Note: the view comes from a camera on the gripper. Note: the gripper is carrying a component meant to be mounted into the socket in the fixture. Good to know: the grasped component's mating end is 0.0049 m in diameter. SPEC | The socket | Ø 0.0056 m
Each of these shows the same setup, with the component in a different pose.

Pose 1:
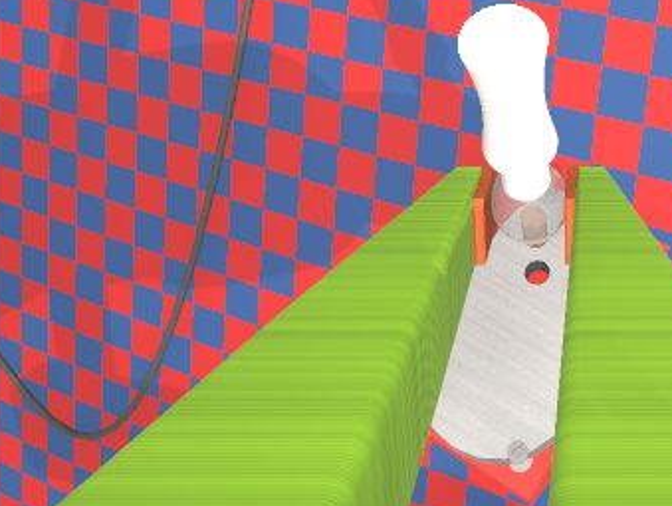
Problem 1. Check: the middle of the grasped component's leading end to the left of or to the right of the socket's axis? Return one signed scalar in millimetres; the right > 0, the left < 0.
+1.0
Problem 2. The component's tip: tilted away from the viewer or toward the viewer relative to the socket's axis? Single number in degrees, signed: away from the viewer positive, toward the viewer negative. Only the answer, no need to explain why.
0

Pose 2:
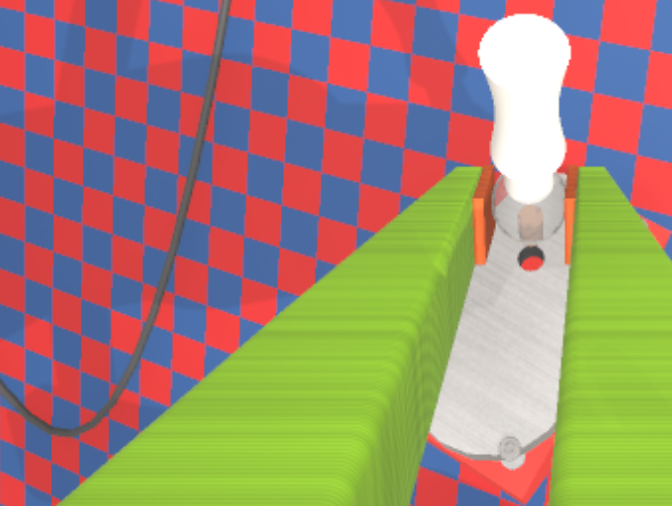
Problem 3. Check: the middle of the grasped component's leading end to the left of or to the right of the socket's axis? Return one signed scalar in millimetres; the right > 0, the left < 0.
+0.9
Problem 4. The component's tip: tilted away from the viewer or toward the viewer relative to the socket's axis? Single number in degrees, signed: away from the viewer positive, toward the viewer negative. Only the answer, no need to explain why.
+2

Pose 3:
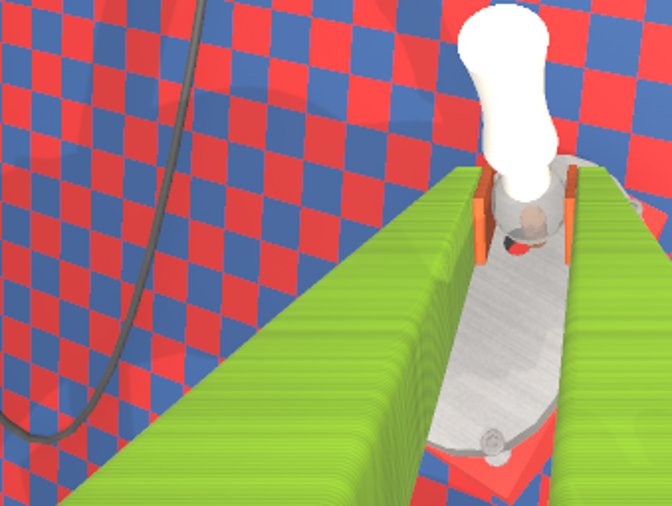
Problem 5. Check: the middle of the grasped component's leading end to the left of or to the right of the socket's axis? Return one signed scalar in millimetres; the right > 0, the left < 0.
+3.7
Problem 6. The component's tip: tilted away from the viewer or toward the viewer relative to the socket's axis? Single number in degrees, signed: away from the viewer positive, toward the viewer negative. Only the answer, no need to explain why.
+1

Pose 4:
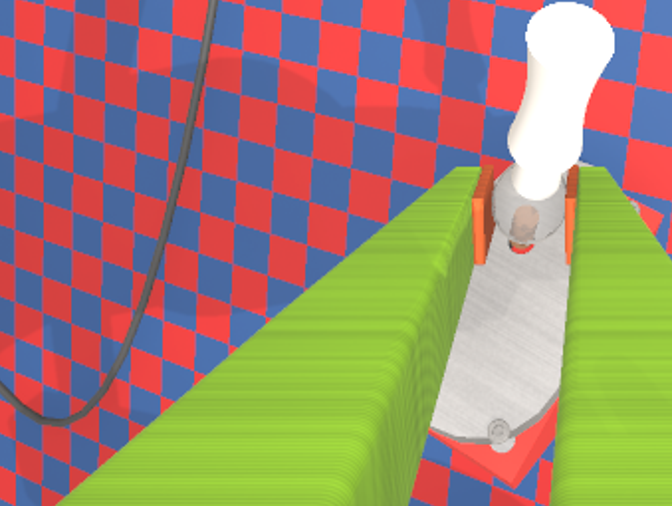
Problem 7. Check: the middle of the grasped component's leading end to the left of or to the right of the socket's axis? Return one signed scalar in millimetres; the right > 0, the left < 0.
0.0
